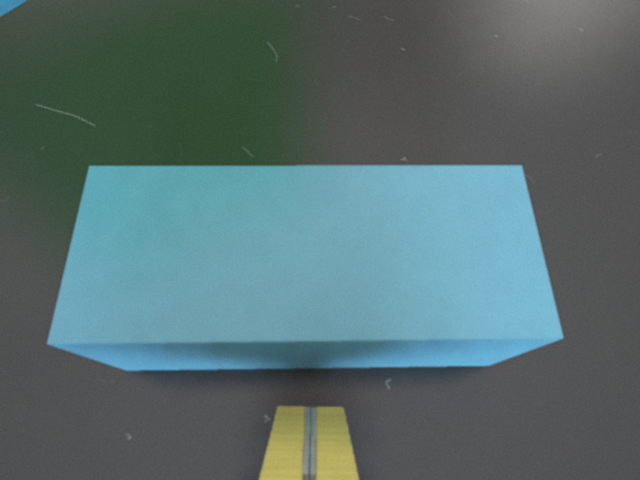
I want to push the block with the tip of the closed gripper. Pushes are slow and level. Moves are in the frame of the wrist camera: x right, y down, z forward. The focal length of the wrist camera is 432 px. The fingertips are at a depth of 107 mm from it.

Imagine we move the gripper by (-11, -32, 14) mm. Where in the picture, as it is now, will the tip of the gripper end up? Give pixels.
(272, 311)

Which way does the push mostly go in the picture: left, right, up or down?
up

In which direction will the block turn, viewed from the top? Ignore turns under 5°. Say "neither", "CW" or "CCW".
CW
